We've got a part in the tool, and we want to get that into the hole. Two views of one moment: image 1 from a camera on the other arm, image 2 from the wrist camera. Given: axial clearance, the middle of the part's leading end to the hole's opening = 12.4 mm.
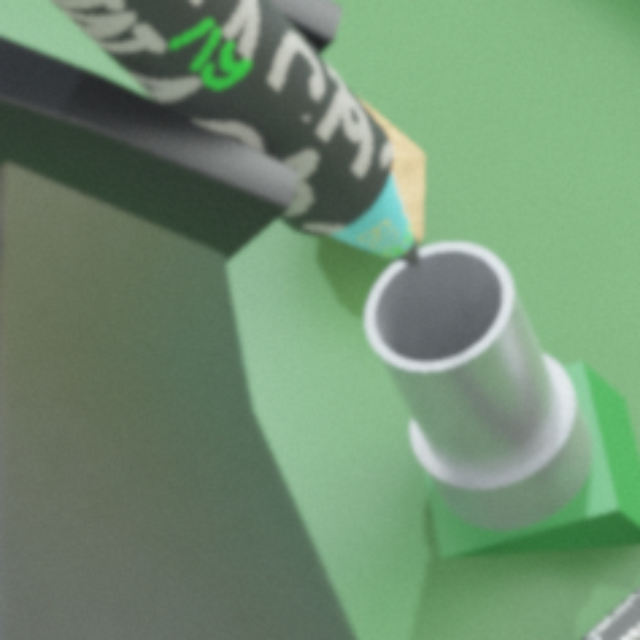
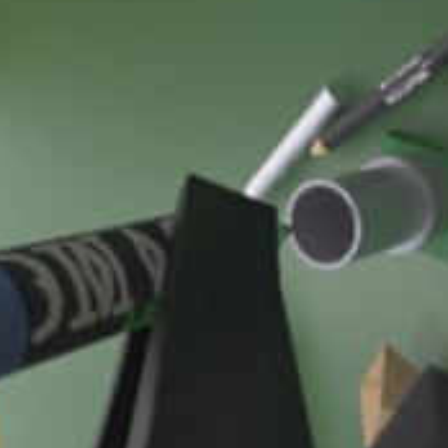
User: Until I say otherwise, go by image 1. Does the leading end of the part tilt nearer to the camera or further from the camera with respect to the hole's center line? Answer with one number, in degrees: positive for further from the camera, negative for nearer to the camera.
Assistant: 3.1
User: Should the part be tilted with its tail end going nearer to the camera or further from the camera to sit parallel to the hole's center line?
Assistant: Further
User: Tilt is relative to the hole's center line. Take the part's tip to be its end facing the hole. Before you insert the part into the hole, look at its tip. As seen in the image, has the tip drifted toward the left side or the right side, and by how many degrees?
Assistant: The right side, 10.7 degrees
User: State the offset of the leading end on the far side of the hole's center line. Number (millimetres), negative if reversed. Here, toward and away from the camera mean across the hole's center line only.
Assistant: -1.0
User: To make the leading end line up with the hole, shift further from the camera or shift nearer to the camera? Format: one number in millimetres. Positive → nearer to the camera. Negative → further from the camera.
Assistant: -1.0
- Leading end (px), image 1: (415, 260)
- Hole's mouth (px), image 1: (438, 305)
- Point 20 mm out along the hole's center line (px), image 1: (397, 222)
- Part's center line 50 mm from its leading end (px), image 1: (236, 75)
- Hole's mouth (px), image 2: (322, 224)
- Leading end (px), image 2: (289, 229)
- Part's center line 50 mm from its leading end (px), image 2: (159, 267)
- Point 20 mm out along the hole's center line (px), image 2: (267, 239)
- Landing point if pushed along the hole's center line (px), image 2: (322, 220)
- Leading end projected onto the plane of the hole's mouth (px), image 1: (440, 311)
